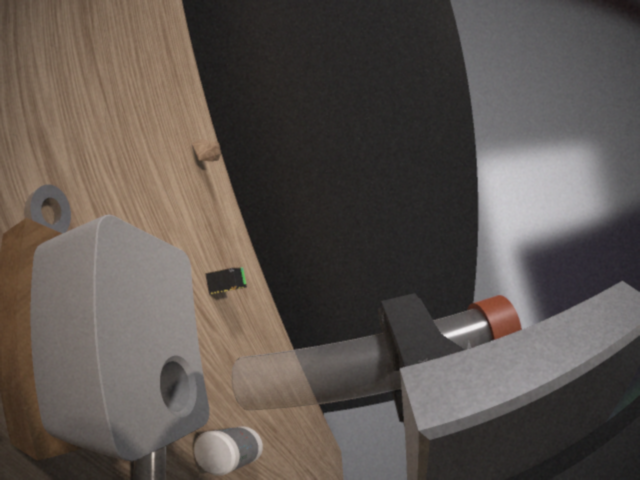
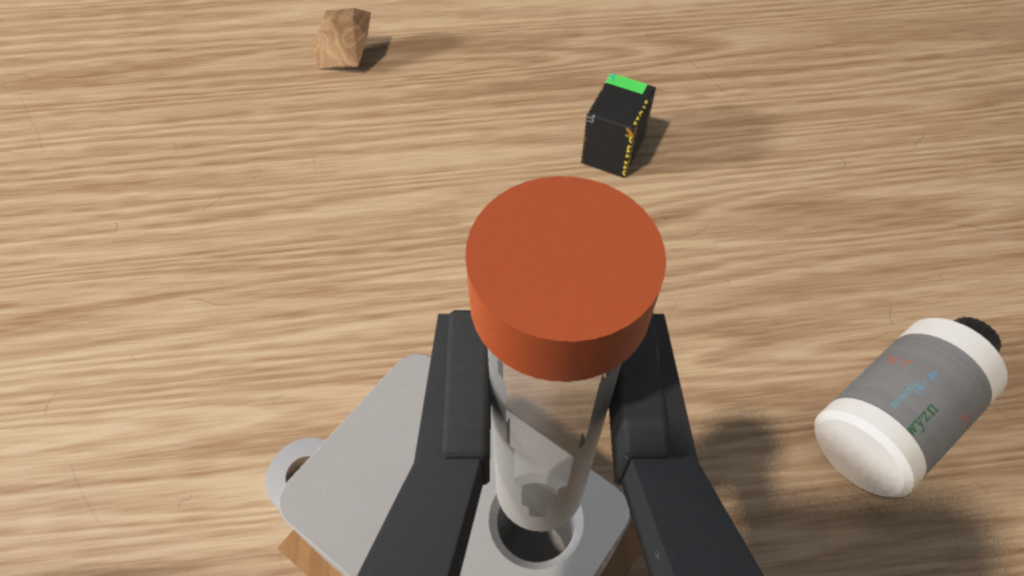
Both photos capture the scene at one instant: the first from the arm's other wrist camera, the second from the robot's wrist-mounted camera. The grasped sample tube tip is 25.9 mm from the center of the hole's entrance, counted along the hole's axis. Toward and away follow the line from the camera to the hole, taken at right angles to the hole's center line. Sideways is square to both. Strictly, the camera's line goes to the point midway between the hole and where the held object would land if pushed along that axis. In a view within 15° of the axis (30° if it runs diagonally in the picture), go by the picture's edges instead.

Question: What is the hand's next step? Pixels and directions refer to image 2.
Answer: It's lined up and straight, so push it straight in.
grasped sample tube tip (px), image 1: (242, 383)
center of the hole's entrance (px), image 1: (179, 386)
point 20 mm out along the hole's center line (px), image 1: (227, 384)
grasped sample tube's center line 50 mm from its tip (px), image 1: (396, 359)
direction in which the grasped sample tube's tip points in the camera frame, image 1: [-0.97, 0.21, 0.07]
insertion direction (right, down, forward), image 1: [-0.97, 0.21, 0.07]
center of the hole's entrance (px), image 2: (536, 519)
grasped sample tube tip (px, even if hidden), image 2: (539, 488)
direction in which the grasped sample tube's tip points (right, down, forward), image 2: [0.00, 0.53, 0.85]
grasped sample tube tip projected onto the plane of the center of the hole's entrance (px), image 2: (536, 519)
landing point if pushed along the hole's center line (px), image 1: (179, 386)
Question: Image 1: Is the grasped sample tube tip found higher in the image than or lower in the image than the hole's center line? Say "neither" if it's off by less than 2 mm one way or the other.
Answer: neither
